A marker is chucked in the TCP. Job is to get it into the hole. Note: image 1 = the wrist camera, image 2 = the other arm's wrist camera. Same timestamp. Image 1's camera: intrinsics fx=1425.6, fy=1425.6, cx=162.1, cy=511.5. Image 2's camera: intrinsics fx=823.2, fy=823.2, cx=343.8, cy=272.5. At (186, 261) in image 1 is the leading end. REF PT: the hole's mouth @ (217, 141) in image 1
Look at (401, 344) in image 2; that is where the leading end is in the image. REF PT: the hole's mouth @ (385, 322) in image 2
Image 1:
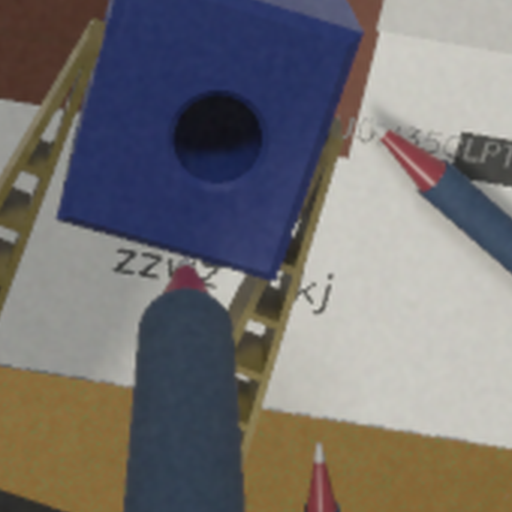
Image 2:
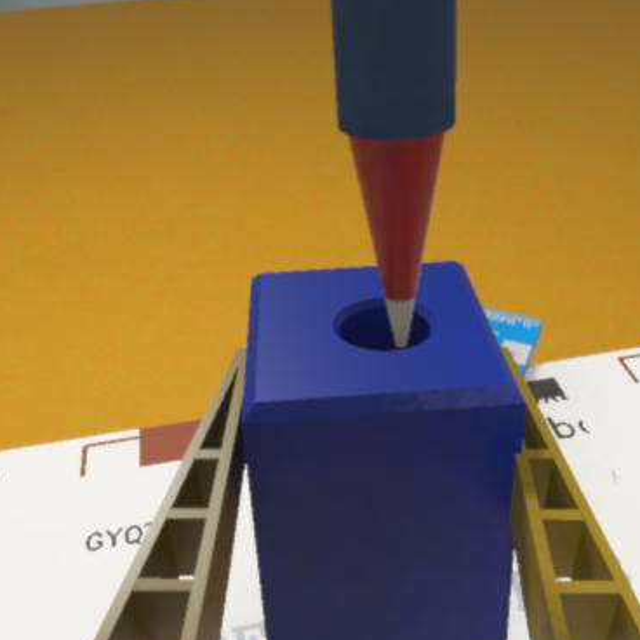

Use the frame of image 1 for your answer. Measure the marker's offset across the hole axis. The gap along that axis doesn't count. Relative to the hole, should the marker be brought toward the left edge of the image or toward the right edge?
It should be brought toward the right edge.
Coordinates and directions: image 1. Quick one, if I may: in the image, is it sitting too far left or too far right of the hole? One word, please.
left
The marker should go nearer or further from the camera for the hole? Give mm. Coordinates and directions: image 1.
Nearer, 20.1 mm.
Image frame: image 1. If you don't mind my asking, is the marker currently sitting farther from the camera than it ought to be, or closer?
farther
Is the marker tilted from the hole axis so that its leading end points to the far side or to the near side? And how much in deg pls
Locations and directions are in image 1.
Far side, 1 deg
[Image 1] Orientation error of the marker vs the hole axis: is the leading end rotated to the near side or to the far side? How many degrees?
Far side, 1 deg
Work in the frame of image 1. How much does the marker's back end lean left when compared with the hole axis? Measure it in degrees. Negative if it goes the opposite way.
+1
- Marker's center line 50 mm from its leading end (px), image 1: (185, 368)
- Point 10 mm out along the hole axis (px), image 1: (219, 157)
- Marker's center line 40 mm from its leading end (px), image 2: (395, 90)
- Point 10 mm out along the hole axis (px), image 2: (384, 274)
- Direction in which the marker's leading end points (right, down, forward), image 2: [0.05, 0.90, 0.44]
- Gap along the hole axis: 8.5 mm
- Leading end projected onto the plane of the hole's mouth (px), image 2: (401, 389)
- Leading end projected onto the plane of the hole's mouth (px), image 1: (186, 246)
